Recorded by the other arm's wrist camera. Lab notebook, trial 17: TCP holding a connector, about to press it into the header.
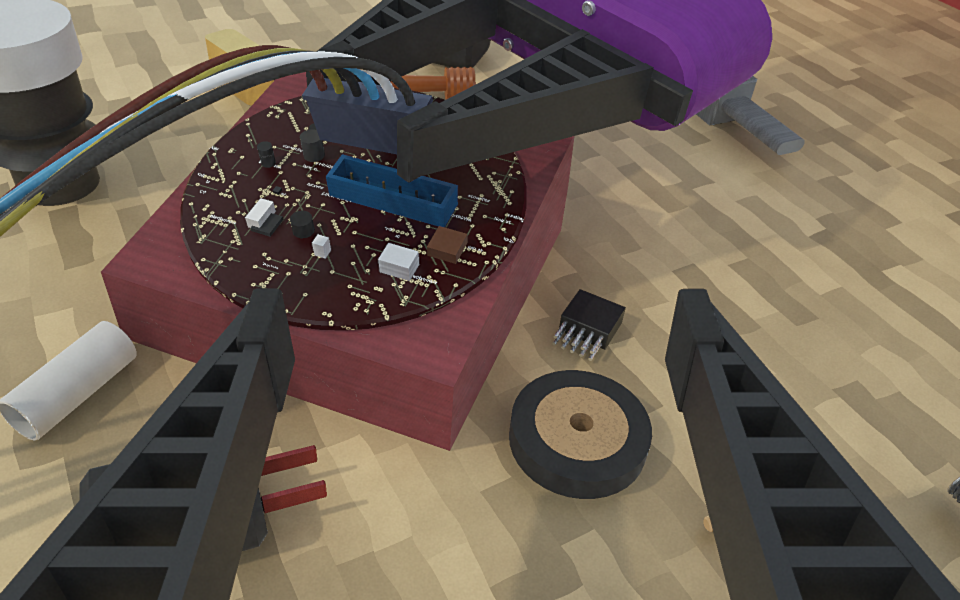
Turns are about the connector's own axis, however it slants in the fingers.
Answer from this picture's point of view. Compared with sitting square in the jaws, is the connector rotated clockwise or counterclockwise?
Counterclockwise
